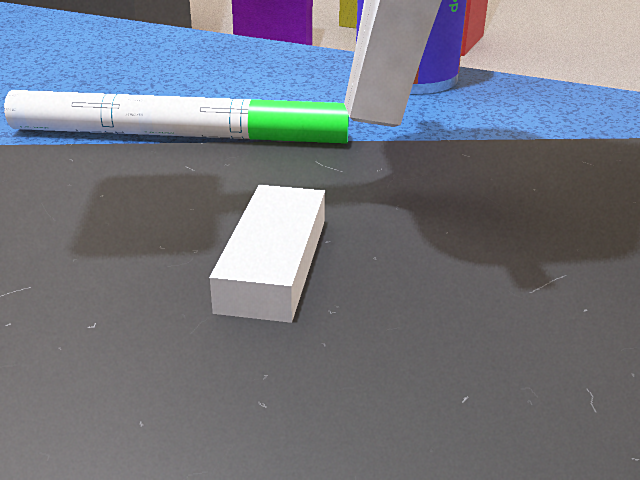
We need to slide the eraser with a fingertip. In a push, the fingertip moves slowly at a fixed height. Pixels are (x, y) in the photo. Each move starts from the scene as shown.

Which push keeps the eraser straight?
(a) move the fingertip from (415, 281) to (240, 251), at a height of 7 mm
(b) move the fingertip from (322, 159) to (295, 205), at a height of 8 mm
(b)
